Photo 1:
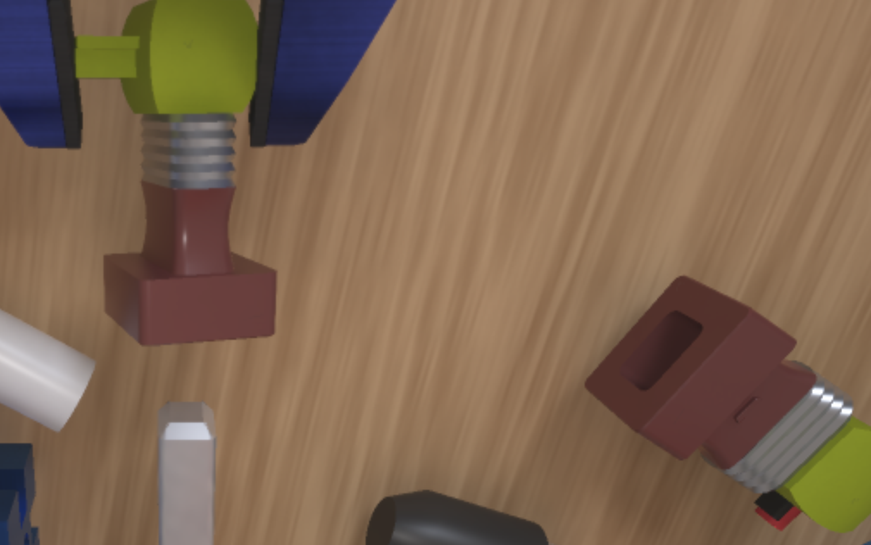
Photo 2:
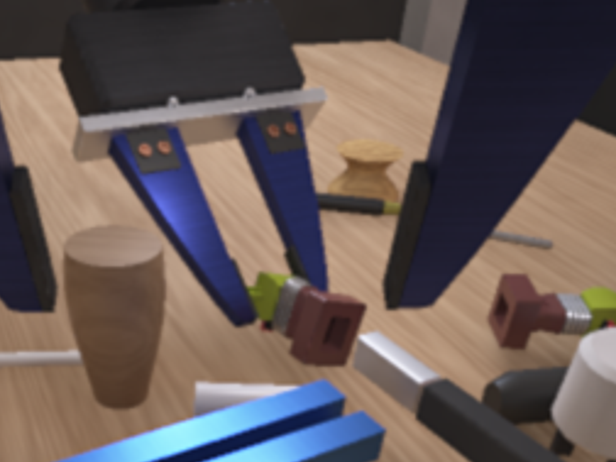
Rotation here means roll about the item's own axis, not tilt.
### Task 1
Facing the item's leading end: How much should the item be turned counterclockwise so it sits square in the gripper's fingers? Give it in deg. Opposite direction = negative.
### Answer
17
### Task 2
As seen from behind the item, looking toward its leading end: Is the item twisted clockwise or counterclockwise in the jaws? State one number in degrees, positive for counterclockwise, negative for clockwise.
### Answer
17
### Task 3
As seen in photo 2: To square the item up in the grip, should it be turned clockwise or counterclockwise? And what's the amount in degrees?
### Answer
17° counterclockwise
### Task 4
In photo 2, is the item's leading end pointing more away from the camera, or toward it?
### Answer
Toward
